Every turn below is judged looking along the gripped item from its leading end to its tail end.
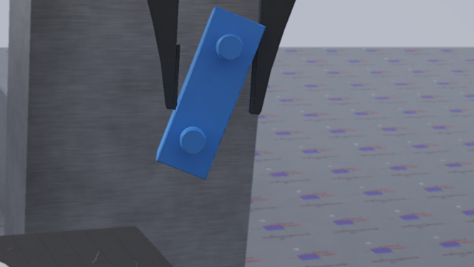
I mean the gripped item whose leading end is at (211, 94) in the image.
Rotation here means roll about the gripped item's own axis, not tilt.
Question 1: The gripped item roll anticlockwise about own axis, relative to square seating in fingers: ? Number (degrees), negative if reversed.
-18
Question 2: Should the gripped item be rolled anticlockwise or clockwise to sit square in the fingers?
anticlockwise
